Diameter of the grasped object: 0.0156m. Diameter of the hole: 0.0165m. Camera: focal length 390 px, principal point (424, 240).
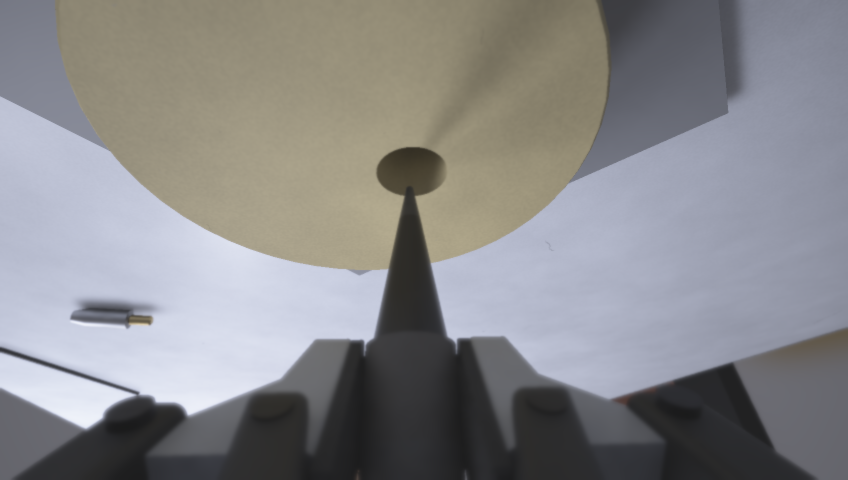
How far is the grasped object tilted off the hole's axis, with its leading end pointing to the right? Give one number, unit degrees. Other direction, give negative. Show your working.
Leading end at (409, 188)
50 mm back along its center line: (411, 435)
If it were straight, that would be at (420, 435)
The difference has a component of 8.8 px to the left
At about 6.51 px/mm, that's 8.8 / 6.51 = 1.4 mm
Its back end leans asin(1.4 / 50) = 2° that way, so its leading end points to the right
Answer: 2
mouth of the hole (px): (412, 173)
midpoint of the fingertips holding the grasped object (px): (411, 378)
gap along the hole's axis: 4.8 mm
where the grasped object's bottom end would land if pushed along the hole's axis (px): (409, 172)
